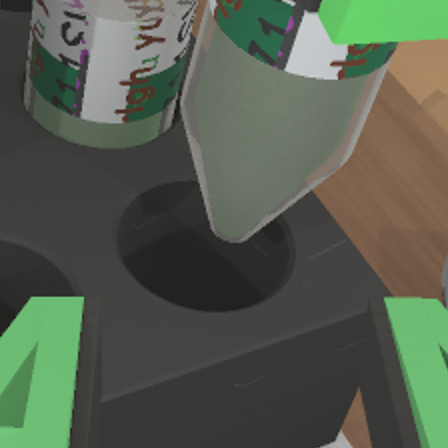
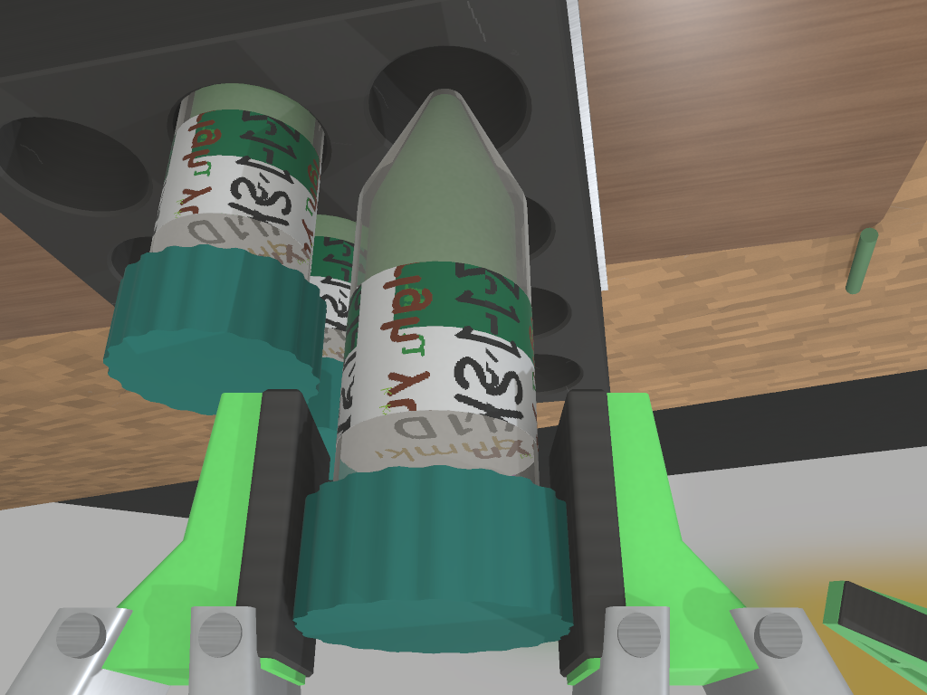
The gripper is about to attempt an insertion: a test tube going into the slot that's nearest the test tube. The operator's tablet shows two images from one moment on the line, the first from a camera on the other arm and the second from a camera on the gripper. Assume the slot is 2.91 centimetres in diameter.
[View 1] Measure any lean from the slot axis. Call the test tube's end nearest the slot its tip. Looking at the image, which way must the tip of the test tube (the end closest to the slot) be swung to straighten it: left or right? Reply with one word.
right
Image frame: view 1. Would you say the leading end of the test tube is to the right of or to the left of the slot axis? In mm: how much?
right, 3.6 mm
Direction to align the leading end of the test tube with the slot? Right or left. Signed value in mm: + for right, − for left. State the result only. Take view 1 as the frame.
-3.6
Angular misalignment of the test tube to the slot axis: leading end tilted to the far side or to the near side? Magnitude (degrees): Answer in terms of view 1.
near side, 2°
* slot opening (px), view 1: (204, 239)
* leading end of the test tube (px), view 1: (230, 227)
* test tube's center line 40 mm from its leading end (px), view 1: (295, 39)
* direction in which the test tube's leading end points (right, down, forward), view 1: [-0.20, 0.67, 0.72]
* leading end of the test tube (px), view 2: (445, 103)
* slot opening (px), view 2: (447, 112)
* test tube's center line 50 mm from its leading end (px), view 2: (439, 347)
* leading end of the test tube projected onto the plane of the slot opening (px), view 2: (445, 94)
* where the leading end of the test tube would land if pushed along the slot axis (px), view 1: (228, 235)
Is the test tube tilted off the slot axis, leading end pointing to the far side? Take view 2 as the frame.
yes
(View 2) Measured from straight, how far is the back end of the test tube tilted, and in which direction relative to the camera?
3°, toward the camera
